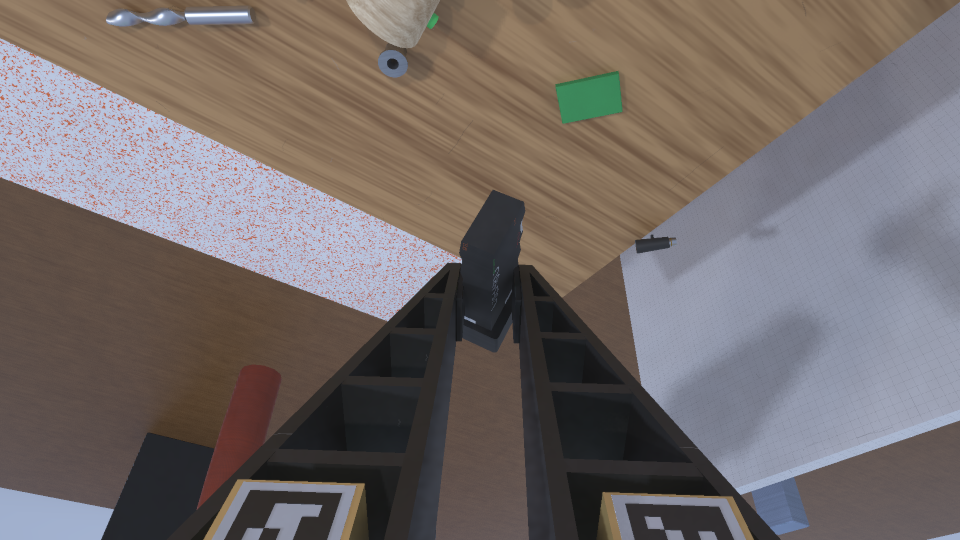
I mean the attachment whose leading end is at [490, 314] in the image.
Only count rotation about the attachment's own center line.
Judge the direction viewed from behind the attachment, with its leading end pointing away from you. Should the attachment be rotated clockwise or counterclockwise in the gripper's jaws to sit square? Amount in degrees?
counterclockwise, 25°
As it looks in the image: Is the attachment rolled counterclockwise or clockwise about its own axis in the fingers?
clockwise
